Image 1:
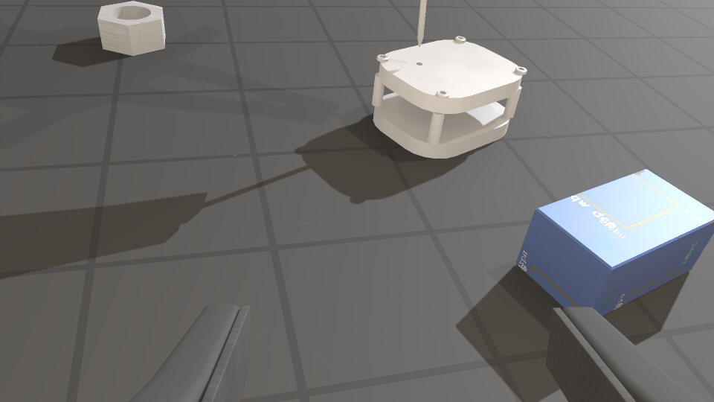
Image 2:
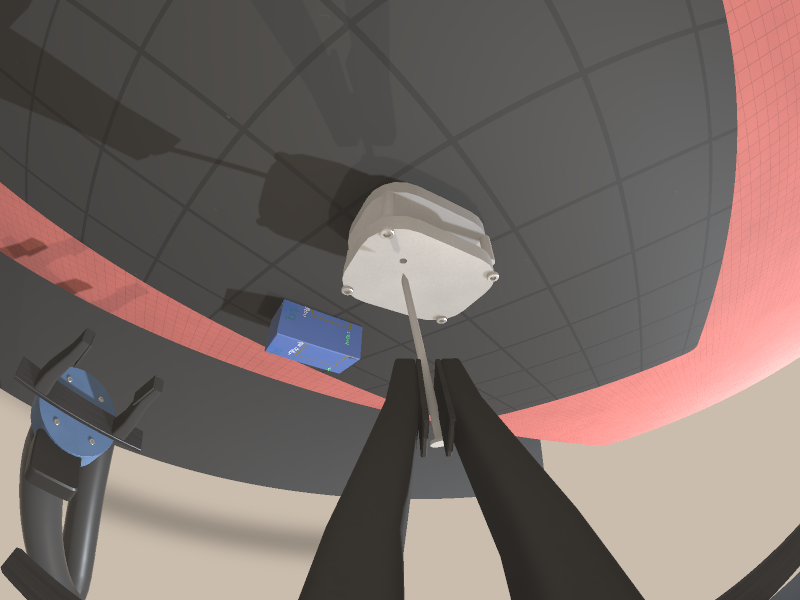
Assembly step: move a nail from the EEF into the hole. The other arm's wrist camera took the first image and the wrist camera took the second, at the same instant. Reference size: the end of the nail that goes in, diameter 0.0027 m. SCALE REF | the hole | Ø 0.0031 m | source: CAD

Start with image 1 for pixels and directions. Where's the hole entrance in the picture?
(419, 63)
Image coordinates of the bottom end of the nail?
(419, 47)
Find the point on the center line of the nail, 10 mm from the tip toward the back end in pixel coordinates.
(421, 24)
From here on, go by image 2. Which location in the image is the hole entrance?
(403, 261)
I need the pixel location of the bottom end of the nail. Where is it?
(403, 273)
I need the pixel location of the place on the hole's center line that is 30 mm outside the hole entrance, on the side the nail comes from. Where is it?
(403, 325)
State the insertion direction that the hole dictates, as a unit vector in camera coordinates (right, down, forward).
[0.00, -0.81, 0.58]
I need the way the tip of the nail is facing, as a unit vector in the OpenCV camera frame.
[-0.15, -0.73, 0.67]
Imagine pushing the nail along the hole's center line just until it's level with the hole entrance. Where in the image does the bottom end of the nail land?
(403, 258)
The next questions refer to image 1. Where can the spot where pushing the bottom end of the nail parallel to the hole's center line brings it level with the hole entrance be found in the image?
(416, 63)
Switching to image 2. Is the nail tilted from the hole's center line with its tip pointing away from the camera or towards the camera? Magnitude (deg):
7° away
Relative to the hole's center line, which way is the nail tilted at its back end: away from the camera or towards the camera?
Towards
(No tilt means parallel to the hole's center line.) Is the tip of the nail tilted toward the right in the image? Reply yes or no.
no
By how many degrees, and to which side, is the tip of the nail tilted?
9° to the left
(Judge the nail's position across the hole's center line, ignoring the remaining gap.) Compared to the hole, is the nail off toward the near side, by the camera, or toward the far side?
Toward the near side, 1 mm.
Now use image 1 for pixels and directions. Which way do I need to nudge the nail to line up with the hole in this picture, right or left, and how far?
Right, 1 mm
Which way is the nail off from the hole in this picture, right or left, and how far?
Left, 1 mm
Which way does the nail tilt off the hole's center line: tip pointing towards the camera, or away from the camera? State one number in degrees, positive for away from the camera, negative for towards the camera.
-10
